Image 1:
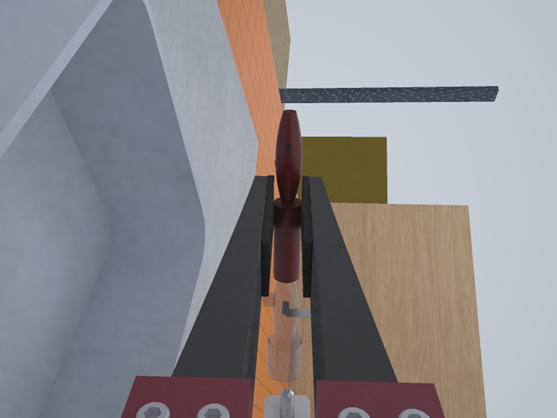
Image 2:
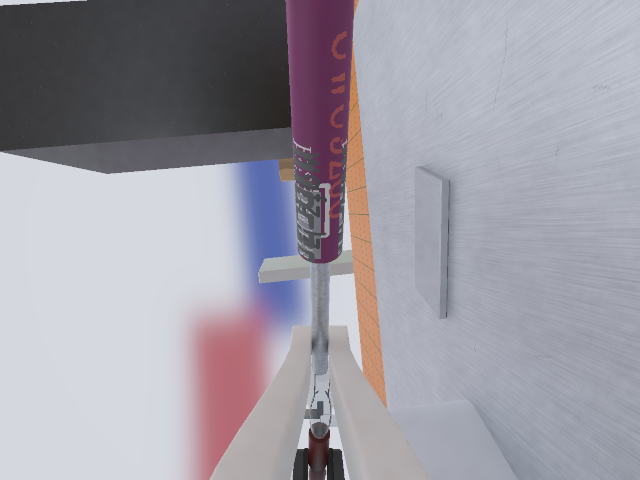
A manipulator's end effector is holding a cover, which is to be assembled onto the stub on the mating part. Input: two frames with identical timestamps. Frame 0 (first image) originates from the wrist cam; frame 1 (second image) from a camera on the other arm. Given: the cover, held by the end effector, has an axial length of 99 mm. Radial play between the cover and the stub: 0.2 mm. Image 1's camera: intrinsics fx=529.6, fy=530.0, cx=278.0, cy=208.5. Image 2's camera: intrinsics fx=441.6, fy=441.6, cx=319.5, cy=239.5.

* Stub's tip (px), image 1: (286, 391)
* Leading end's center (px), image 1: (284, 371)
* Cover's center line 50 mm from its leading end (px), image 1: (286, 256)
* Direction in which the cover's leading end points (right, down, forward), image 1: [-0.01, 0.89, 0.45]
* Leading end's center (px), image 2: (322, 375)
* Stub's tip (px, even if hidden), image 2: (319, 370)
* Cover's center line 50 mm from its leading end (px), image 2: (319, 440)
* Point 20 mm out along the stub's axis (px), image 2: (319, 400)
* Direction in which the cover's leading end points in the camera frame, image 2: [0.03, -0.75, -0.66]
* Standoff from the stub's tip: 7 mm
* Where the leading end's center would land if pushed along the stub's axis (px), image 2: (322, 363)
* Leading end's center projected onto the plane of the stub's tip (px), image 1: (284, 386)

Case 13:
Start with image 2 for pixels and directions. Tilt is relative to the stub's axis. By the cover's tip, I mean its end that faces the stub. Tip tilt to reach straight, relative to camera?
2° toward the camera.

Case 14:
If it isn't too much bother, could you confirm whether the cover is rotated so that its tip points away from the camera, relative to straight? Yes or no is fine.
Yes

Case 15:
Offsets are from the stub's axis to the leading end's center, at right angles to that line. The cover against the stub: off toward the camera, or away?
away

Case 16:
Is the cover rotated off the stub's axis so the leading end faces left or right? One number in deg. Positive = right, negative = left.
1

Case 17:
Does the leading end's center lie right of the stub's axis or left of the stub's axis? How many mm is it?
Right, 1 mm

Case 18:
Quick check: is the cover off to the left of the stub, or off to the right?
It's off to the right.
